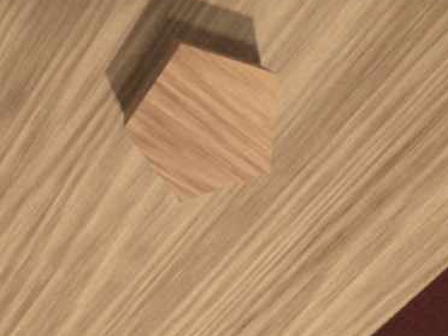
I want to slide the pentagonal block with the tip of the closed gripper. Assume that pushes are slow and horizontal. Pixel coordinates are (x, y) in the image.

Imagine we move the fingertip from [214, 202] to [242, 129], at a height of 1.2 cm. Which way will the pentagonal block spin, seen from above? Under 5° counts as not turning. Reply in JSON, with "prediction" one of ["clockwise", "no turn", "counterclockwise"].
{"prediction": "counterclockwise"}
